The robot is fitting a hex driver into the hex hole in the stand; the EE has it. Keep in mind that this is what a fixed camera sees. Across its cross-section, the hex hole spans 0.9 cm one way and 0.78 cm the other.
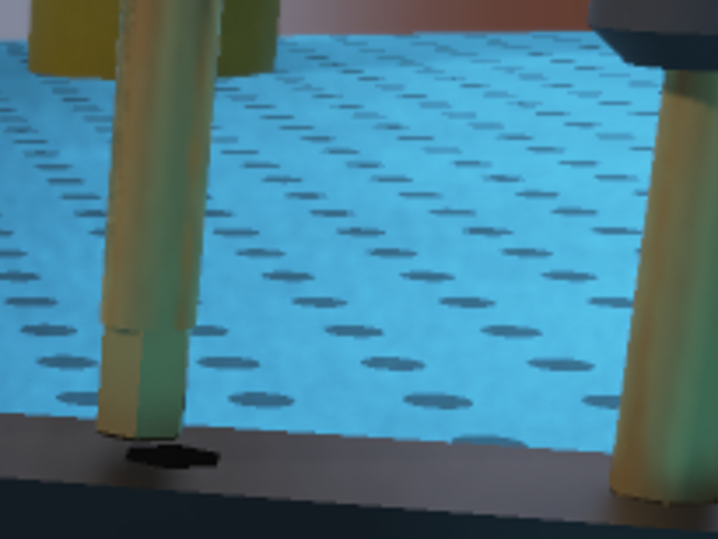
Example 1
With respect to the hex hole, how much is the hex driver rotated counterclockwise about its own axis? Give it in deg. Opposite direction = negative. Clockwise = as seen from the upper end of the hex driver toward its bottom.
0

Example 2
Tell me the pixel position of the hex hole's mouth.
(172, 456)

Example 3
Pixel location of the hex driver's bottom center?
(139, 433)

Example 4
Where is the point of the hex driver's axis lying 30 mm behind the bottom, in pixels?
(164, 90)

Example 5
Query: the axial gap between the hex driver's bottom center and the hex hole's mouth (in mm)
1.7 mm

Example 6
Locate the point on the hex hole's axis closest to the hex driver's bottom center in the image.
(173, 438)
